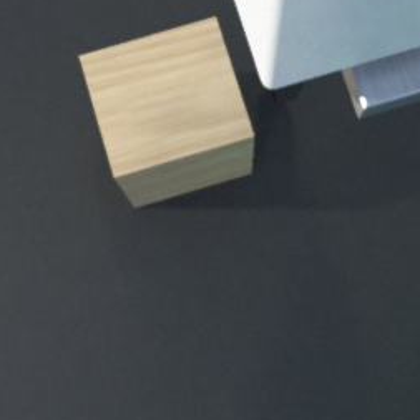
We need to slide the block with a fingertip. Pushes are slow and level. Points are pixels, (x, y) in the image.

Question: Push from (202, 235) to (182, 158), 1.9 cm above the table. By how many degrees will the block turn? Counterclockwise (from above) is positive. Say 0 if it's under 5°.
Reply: 0
